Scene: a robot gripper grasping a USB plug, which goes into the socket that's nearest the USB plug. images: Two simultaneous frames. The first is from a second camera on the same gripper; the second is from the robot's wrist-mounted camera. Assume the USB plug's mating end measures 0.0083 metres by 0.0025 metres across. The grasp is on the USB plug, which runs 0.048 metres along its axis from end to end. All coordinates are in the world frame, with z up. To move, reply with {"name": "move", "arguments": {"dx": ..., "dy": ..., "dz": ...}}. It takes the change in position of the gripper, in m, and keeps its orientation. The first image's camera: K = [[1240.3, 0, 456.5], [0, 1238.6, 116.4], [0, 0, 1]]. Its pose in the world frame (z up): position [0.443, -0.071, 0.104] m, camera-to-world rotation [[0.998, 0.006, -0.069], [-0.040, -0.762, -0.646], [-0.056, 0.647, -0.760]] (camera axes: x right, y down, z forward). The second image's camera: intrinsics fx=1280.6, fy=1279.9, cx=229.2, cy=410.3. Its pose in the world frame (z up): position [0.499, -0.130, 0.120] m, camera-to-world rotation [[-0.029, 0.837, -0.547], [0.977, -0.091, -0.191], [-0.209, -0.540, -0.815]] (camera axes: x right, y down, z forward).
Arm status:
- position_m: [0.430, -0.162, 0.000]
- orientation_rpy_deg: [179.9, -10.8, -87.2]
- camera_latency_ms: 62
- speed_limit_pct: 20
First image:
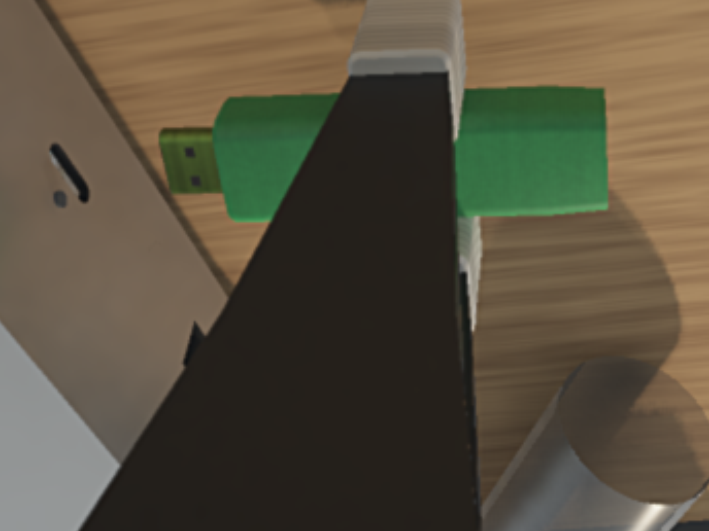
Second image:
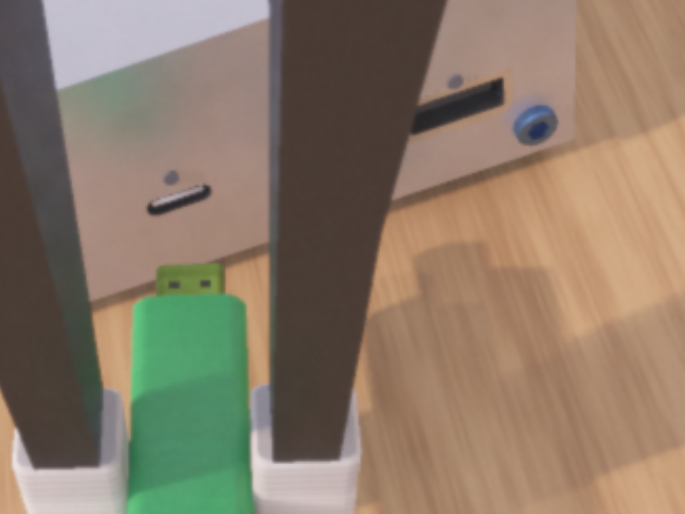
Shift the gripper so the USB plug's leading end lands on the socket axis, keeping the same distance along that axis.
{"name": "move", "arguments": {"dx": 0.000, "dy": 0.001, "dz": 0.000}}
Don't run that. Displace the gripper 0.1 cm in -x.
{"name": "move", "arguments": {"dx": -0.001, "dy": 0.000, "dz": 0.000}}
